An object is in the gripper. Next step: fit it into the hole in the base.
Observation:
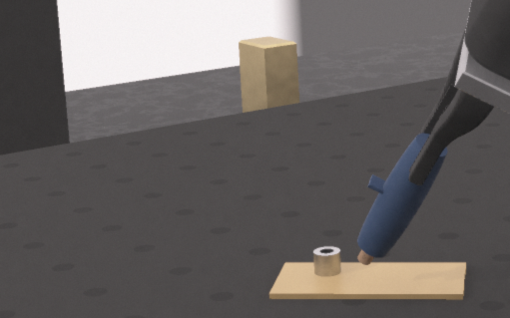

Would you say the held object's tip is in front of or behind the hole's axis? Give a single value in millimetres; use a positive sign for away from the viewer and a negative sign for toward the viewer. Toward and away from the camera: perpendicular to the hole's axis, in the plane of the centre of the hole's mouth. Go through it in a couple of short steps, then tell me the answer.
Tip at (364, 260), hole at (326, 251)
Gap along the axis ≈ 2.8 mm
Pushed straight in, it lands at (364, 267)
Its miss has a component of 18.1 px toward the viewer
Scale that way ≈ 0.88 px/mm
Offset = 18.1 / 0.88 = 20.6 mm
Answer: -20.6
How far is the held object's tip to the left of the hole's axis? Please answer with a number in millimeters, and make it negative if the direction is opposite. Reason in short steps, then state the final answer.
Tip at (364, 260), hole at (326, 251)
Gap along the axis ≈ 2.8 mm
Pushed straight in, it lands at (364, 267)
Its miss has a component of 36.8 px to the right
Scale that way ≈ 2.62 px/mm
Offset = 36.8 / 2.62 = 14.0 mm
Answer: -14.0
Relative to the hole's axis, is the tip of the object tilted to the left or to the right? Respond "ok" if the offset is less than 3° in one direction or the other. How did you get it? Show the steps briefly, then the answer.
Tip at (364, 260)
30 mm back along its center line: (398, 202)
If it were straight, that would be at (360, 182)
The difference has a component of 35.7 px to the right
At about 2.74 px/mm, that's 35.7 / 2.74 = 13.0 mm
Its back end leans asin(13.0 / 30) = 26° that way, so its tip points to the left
Answer: Left
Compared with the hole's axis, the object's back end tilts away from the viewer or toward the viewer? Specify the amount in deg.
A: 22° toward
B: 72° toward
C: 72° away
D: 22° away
A
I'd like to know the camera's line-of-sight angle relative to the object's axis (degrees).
53°
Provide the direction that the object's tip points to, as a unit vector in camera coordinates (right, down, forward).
[-0.41, 0.78, 0.47]
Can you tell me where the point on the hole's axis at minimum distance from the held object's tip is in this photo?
(326, 244)
